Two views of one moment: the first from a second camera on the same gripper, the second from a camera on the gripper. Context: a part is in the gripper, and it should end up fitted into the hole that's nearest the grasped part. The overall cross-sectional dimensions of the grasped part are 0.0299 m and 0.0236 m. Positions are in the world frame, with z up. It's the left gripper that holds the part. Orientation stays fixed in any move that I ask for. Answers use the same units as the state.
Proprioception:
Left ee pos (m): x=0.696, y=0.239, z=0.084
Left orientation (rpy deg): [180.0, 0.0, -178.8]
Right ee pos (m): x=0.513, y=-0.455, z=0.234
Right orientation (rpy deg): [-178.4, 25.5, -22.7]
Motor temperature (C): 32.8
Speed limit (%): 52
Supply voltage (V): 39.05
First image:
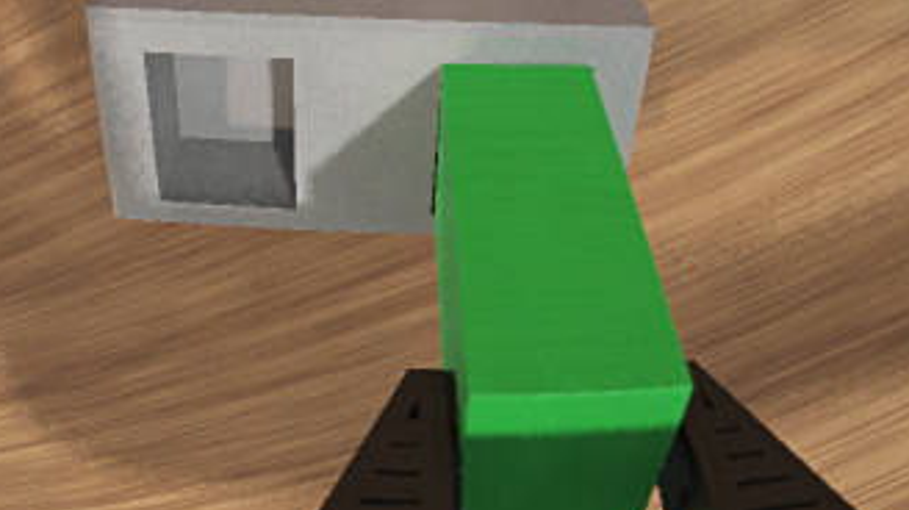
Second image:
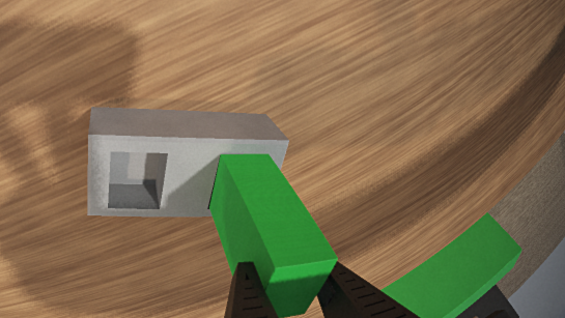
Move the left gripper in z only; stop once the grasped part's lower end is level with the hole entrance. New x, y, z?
x=0.696, y=0.239, z=0.084
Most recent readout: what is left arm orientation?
[180.0, 0.0, -178.8]
